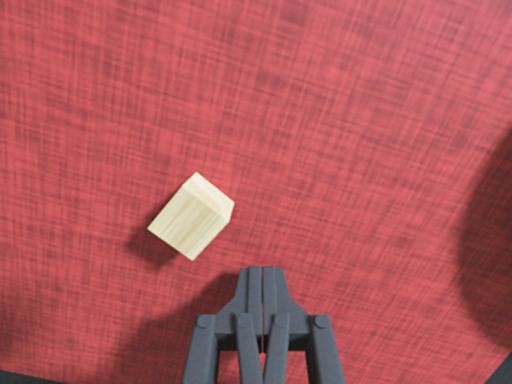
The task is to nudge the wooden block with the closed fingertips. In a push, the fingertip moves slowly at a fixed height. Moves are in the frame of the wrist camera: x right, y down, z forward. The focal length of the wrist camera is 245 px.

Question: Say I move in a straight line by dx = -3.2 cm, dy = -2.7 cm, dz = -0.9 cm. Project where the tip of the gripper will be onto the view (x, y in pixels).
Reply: (189, 224)

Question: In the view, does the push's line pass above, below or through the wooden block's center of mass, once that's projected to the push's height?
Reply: Below it

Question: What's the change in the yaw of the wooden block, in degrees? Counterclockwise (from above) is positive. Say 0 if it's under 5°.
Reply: -49
